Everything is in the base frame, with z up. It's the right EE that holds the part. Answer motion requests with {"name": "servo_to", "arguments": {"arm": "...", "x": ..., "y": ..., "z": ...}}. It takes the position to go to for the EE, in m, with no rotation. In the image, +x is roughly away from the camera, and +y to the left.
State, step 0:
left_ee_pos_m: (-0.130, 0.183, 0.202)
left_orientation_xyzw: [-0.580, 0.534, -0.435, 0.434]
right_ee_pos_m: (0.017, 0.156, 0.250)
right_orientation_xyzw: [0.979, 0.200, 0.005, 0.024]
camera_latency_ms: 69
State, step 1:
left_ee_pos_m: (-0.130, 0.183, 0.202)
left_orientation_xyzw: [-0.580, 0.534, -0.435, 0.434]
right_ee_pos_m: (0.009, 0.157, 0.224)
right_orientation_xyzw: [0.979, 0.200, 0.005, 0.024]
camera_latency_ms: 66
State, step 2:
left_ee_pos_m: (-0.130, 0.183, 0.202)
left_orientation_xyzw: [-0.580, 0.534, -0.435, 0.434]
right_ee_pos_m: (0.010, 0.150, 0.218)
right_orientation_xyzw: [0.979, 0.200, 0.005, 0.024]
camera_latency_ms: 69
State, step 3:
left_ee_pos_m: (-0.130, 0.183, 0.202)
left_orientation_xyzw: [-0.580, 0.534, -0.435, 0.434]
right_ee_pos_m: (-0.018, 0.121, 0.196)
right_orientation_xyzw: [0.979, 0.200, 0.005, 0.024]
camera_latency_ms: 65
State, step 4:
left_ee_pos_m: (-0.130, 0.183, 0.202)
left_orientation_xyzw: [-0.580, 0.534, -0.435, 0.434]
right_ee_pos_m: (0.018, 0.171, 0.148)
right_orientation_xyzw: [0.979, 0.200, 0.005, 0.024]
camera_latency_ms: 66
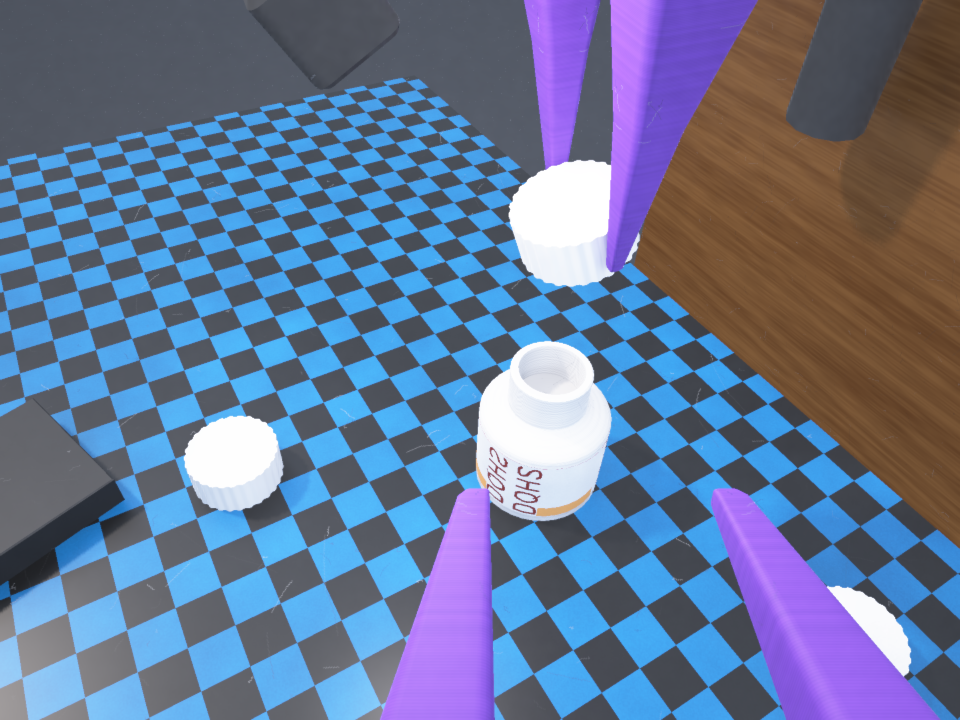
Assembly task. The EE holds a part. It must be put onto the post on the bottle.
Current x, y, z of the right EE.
(0.018, 0.171, 0.148)
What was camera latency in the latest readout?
66 ms
